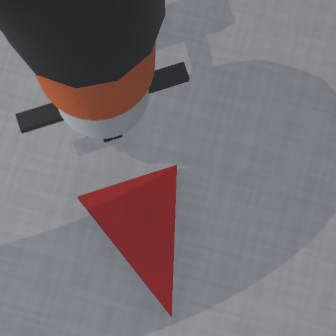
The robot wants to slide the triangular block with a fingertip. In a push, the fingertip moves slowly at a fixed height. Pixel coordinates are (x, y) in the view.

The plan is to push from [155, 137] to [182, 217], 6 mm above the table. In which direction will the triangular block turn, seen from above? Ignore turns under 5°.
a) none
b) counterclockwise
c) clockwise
c
